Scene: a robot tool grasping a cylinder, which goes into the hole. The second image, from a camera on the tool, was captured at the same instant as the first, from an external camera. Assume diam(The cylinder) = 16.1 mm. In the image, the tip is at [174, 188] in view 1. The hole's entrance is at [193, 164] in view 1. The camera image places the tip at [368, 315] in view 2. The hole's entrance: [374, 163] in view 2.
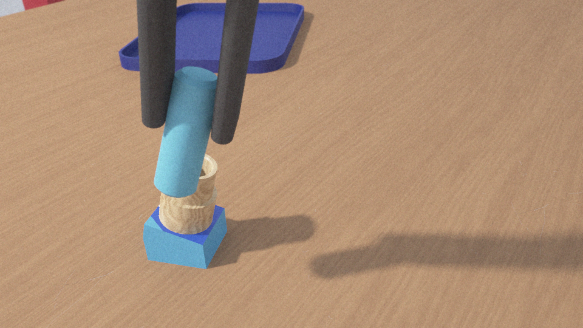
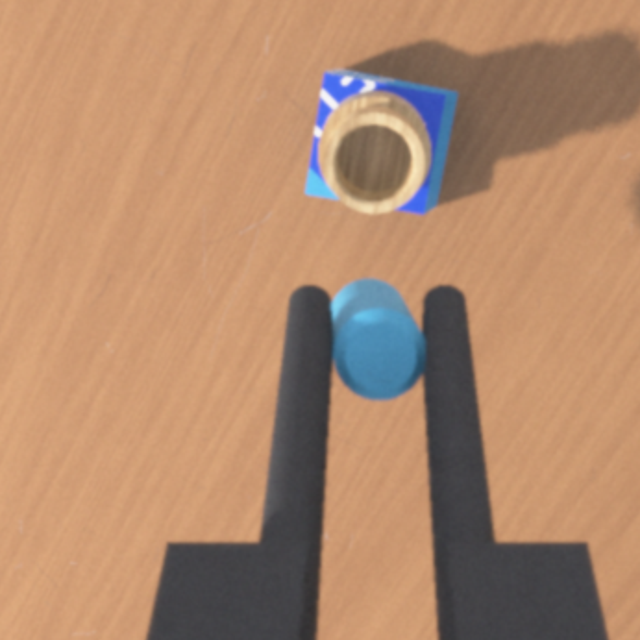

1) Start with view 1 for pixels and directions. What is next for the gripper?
Swing the cylinder's tail end 4 degrees left and 6 degrees towards the camera, pivoting on its tip. Move the cylinder 6 mm right and 30 mm away from the camera. Then push it straight in.
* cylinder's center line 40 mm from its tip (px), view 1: [195, 92]
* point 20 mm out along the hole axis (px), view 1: [199, 126]
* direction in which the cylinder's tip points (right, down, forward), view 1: [-0.28, 0.85, 0.45]
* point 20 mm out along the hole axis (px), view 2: [374, 178]
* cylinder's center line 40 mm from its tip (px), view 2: [378, 349]
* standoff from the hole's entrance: 9 mm
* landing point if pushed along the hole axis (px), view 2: [368, 304]
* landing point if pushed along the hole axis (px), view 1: [172, 207]
